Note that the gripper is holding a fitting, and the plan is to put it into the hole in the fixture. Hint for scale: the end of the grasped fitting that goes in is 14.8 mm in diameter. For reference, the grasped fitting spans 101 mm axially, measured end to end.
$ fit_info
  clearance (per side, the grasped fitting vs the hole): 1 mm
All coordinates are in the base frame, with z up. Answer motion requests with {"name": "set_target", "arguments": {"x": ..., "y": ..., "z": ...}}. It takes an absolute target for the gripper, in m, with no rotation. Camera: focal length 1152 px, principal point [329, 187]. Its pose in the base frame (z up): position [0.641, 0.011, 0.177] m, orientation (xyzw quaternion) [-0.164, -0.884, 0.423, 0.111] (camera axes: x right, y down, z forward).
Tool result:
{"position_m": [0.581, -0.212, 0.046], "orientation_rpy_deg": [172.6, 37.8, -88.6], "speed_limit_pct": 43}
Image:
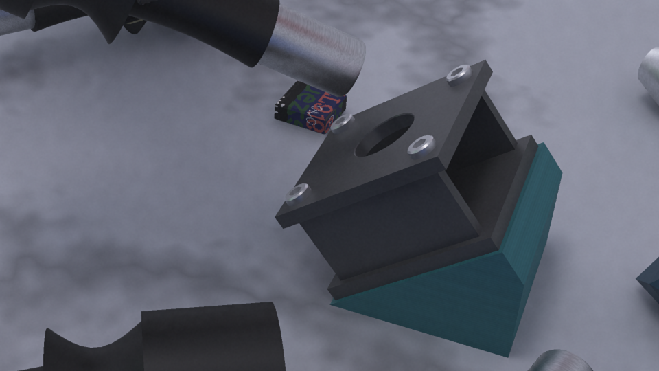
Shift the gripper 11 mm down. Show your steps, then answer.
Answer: Now at [0.581, -0.212, 0.046]
Move by [0.000, 0.000, -0.011]
x: 0.581 + 0.000 = 0.581
y: -0.212 + 0.000 = -0.212
z: 0.046 - 0.011 = 0.035
Answer: {"name": "set_target", "arguments": {"x": 0.581, "y": -0.212, "z": 0.035}}

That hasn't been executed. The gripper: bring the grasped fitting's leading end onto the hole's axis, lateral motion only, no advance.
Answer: {"name": "set_target", "arguments": {"x": 0.583, "y": -0.211, "z": 0.045}}
